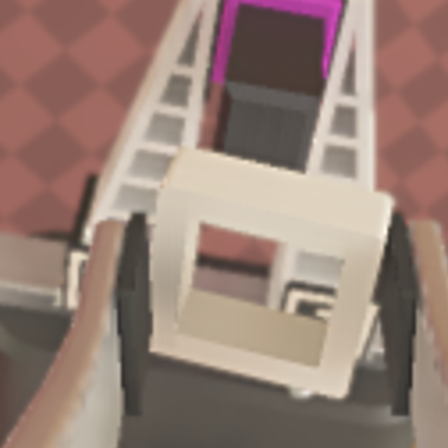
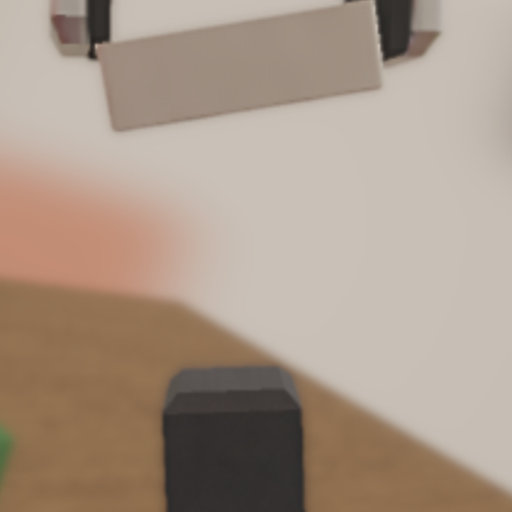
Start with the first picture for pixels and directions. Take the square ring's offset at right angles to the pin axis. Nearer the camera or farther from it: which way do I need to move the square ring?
Farther from it.
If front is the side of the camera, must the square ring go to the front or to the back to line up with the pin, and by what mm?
To the back, 0.9 mm.
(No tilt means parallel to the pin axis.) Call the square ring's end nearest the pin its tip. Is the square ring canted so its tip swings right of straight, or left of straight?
Right
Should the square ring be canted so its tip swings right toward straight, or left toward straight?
Left
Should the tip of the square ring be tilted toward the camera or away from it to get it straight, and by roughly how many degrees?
Away from the camera, 5.1°
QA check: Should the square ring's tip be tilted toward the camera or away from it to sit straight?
The tip should be tilted 5.1° away from the camera.
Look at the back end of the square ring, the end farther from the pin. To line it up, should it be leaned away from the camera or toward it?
Toward it
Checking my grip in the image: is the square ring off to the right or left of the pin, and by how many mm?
Right, 2.0 mm
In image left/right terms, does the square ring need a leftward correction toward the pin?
Yes
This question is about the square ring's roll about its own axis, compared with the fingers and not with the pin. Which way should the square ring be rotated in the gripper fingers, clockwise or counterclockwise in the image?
Counterclockwise
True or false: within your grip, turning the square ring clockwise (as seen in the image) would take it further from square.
True
